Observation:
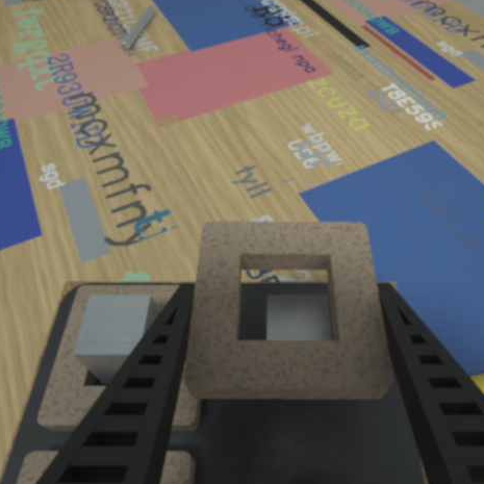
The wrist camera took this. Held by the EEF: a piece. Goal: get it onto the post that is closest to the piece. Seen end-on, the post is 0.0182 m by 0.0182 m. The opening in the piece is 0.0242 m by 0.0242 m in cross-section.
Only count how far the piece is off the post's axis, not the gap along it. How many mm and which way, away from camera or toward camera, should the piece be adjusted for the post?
1.0 mm away from the camera.

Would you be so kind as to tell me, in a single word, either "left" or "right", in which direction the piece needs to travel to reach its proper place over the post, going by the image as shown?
right

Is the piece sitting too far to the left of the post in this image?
Yes
